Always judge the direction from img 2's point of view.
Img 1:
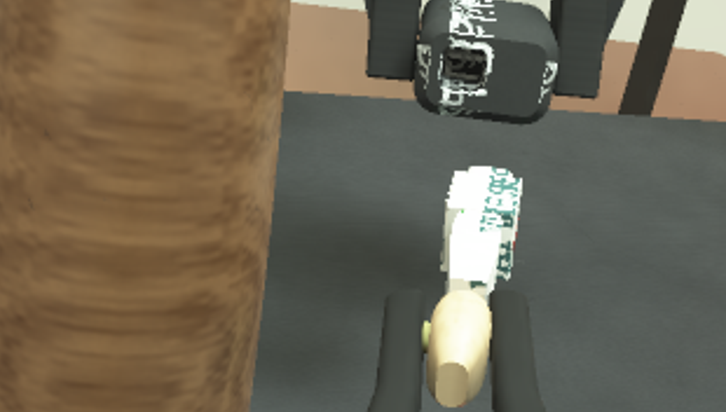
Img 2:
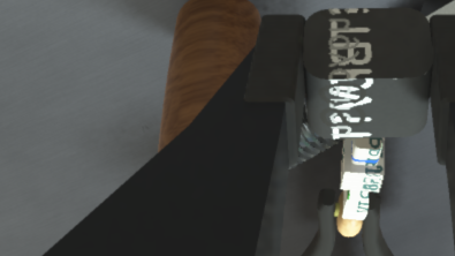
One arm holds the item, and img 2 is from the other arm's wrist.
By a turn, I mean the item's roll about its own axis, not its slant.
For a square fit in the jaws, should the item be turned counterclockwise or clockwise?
clockwise
